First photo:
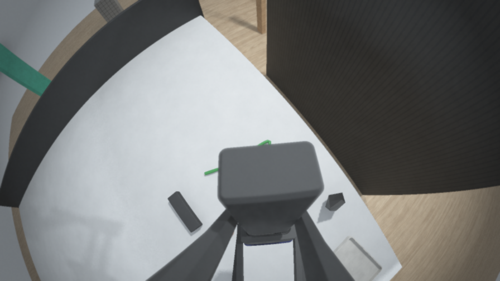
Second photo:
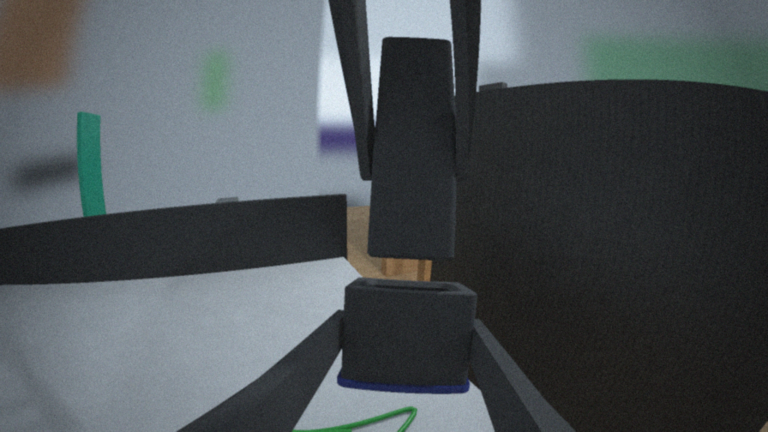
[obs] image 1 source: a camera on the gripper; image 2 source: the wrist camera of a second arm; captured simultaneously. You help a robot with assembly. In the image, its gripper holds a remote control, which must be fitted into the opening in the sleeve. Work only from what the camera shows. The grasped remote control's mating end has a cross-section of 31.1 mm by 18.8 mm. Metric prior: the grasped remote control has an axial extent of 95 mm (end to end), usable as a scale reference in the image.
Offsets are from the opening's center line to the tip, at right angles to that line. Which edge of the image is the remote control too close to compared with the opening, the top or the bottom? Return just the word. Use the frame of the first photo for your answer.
bottom
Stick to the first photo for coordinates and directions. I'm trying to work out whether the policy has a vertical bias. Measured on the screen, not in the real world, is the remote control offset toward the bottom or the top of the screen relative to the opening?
Bottom
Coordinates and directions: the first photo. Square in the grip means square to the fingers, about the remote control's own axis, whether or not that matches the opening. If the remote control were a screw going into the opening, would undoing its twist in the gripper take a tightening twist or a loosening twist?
It would take a tightening twist of 10 degrees.
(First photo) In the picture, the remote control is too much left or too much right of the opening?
Too much left
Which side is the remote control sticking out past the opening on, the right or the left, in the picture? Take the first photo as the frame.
left
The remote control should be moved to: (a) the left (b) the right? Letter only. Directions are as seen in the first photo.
b
